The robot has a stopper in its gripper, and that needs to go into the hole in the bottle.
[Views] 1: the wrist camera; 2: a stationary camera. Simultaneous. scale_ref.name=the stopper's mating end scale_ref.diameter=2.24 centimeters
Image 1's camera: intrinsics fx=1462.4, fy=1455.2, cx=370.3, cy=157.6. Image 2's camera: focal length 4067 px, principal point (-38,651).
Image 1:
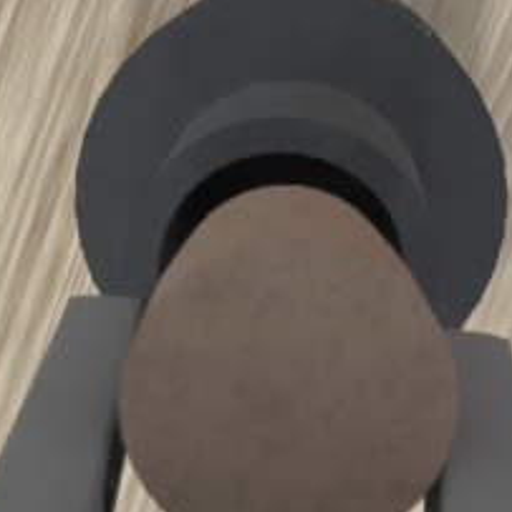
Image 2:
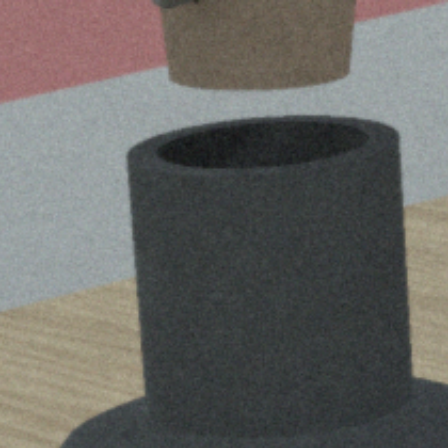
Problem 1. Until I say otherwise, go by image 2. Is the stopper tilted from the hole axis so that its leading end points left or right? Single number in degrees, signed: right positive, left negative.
-2
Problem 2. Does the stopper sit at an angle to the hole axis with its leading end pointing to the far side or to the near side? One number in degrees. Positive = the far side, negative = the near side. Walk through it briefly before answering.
If it were straight, the stopper would be seen about 79° from end-on
It's seen about 80° from end-on
Its tail end leans 80 - 79 = 1° to the far side, so its leading end points to the near side
Final answer: -1
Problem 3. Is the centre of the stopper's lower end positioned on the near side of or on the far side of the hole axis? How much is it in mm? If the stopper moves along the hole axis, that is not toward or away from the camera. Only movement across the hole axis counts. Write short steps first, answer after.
Image 2: leading end at (259,75), hole at (262,144)
Image 1: leading end at (285,292), hole at (281,273)
Let g be the gap along the axis, d the offset away from image 2's camera, and s the offset to the right in image 2
s ≈ 0.2 mm
In image 2 it looks 7.5 mm out along the axis: 0.98 g + 0.21 d = 7.5
In image 1 it looks 1.6 mm out along the axis: 0.25 g - 0.68 d + 0.69 s = 1.6
Solving: g = 7.5 mm, d = 0.6 mm
Final answer: Far side, 0.6 mm
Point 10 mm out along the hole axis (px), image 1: (277,302)
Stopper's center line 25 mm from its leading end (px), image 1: (289,390)
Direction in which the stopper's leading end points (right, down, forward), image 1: [-0.07, -0.19, 0.98]
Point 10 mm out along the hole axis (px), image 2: (256,53)
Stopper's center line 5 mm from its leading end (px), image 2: (258,29)
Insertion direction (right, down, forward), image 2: [0.09, 0.94, 0.32]
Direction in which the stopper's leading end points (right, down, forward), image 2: [0.05, 0.95, 0.30]
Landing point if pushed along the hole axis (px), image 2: (264,143)
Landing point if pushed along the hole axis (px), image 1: (288,271)
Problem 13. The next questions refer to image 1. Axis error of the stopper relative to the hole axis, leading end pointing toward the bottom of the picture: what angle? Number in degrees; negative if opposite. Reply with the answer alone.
-1
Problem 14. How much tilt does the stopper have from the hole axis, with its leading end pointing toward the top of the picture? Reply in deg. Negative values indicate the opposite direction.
1
